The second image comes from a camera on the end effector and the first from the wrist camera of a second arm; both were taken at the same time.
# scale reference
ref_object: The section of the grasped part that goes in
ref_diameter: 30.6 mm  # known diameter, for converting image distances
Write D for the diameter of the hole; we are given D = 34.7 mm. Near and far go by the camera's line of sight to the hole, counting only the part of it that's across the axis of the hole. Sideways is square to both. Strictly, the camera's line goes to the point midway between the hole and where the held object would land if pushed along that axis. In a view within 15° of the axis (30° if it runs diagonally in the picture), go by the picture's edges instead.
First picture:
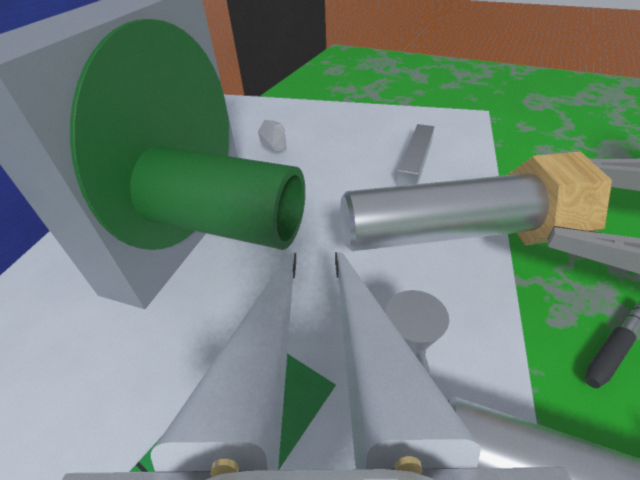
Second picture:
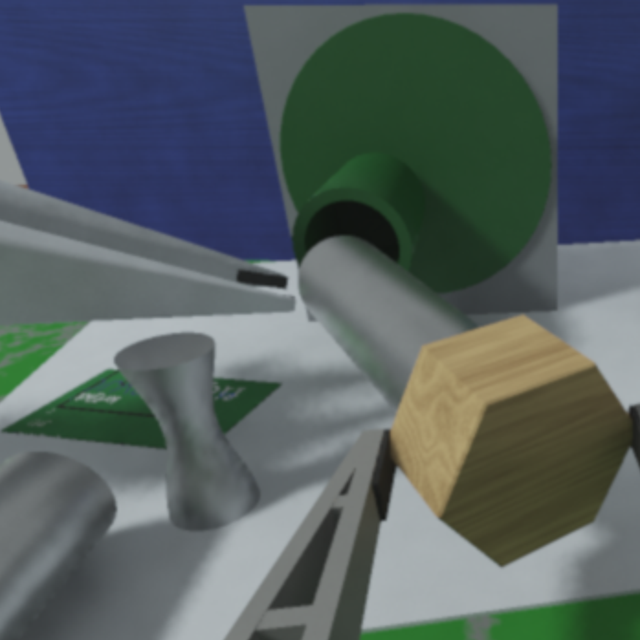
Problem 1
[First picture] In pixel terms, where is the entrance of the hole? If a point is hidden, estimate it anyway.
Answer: [290, 208]
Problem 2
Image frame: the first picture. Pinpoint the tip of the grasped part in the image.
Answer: [345, 221]
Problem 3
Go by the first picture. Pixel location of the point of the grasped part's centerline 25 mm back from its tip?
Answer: [393, 216]
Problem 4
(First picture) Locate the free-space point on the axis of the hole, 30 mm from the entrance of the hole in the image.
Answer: [346, 219]
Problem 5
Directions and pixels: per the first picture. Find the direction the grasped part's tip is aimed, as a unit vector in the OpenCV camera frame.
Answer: [-0.99, 0.11, -0.10]
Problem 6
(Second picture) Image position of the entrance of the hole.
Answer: [352, 247]
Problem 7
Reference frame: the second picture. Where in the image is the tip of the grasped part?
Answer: [342, 279]
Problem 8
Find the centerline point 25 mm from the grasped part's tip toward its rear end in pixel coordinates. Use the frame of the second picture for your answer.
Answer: [368, 303]
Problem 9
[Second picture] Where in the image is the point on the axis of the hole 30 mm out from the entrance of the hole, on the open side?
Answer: [338, 272]
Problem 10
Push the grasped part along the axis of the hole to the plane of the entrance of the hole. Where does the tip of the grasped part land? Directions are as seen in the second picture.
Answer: [356, 254]
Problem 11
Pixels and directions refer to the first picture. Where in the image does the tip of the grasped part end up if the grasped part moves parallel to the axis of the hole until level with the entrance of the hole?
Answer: [291, 211]
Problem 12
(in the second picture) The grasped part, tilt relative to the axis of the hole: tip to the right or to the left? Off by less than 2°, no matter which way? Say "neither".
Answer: left
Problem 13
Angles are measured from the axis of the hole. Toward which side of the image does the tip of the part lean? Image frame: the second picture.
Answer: Left
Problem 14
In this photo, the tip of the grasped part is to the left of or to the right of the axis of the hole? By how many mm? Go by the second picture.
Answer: right, 2 mm
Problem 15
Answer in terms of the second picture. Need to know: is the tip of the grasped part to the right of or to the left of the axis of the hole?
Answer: right
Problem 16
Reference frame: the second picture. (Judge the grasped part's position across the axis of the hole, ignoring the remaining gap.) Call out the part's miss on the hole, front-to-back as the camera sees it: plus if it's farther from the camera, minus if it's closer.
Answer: +2 mm
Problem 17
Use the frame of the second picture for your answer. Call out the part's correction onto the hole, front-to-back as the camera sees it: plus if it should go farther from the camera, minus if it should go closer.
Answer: -2 mm
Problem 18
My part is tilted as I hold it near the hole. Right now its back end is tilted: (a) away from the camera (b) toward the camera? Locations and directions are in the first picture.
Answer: a
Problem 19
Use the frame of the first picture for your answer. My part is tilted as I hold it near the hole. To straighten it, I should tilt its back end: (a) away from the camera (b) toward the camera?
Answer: b
